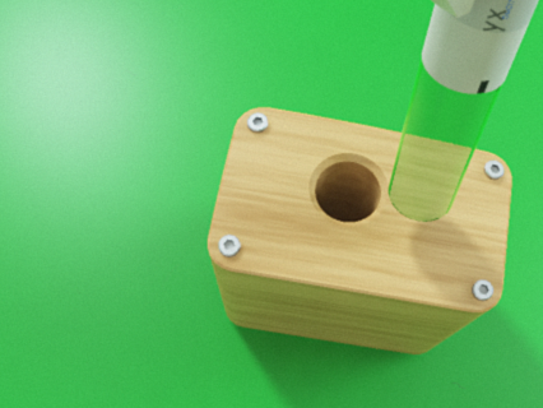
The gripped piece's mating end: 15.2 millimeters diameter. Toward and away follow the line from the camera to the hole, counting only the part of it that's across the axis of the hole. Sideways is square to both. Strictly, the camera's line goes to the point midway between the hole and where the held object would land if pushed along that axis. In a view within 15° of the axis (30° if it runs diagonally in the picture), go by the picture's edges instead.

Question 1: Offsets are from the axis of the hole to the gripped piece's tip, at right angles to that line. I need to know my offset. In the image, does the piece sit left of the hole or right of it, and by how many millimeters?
Right of it, 16 mm
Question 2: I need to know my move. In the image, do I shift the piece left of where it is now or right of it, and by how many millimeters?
Left of it, 16 mm
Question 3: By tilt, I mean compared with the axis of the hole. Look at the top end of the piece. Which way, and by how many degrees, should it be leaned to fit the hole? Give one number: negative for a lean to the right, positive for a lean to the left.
-6°
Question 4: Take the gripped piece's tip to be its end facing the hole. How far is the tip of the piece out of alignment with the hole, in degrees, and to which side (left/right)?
6 degrees, right
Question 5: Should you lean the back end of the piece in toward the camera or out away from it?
toward
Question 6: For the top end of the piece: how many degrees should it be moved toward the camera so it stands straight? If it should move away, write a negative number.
+9°
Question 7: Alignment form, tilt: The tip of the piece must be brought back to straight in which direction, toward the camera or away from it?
The tip must be brought back 9° away from the camera.
